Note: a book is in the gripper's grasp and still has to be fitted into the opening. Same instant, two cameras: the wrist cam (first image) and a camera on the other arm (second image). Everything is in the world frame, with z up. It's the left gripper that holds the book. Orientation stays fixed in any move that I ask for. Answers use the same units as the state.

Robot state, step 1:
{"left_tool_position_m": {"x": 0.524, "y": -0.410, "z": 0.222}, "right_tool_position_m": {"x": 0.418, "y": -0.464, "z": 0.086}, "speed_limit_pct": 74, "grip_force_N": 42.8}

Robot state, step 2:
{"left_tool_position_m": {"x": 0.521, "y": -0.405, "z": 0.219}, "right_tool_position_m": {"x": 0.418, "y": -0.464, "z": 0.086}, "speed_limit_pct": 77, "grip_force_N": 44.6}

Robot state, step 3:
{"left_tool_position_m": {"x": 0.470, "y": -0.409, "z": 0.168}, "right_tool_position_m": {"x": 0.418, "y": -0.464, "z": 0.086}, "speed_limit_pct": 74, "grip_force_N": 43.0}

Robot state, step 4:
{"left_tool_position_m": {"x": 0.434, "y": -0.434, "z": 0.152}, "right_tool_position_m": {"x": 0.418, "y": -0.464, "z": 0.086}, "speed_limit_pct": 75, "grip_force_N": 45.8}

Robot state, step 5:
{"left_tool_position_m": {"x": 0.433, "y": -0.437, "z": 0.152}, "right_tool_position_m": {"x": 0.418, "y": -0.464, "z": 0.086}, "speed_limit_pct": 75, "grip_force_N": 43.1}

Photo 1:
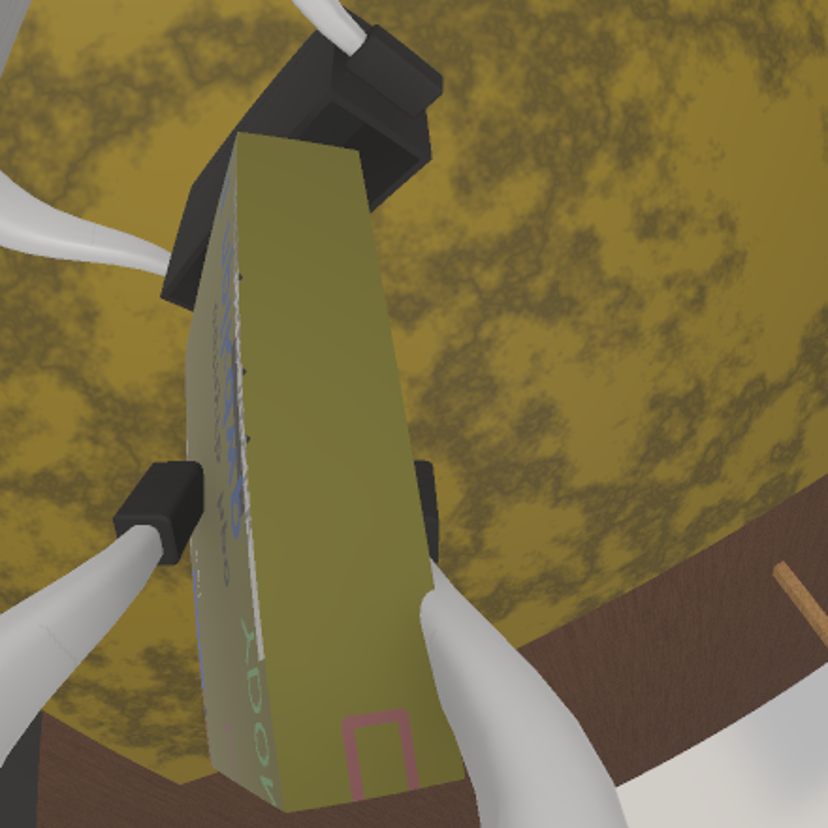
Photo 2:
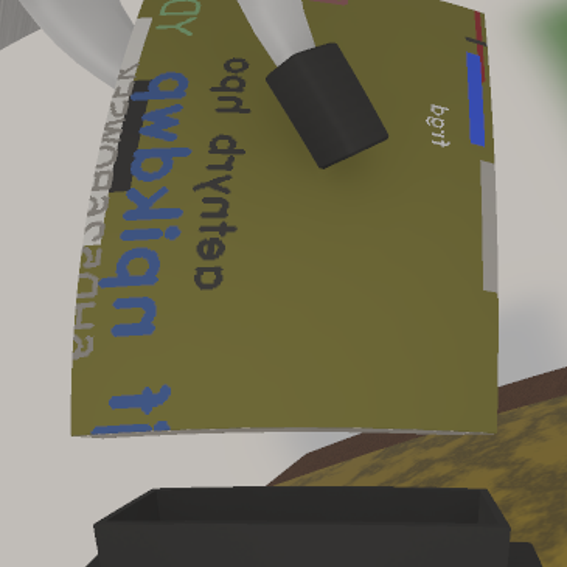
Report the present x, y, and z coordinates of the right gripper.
{"x": 0.418, "y": -0.464, "z": 0.086}
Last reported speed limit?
75%
